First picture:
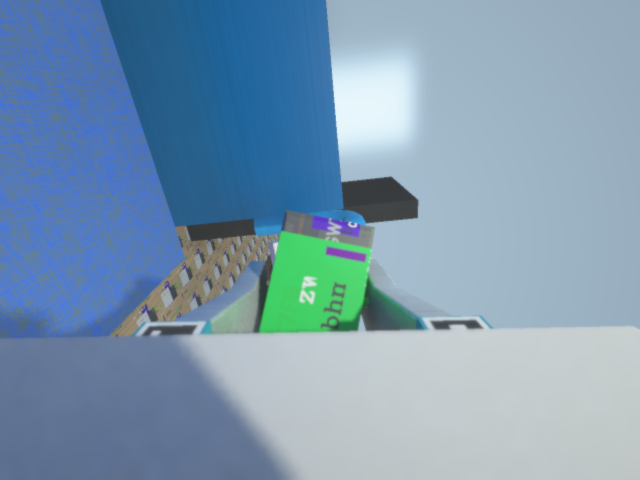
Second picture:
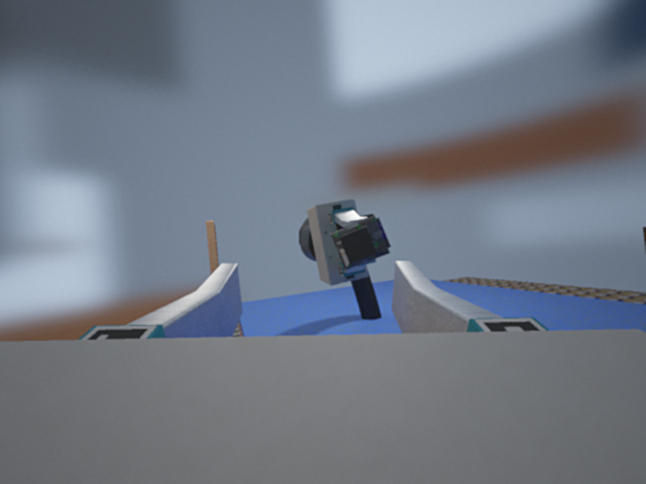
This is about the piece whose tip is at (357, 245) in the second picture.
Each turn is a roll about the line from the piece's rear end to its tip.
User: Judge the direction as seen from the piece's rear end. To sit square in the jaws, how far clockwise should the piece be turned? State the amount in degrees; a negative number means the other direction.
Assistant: -12
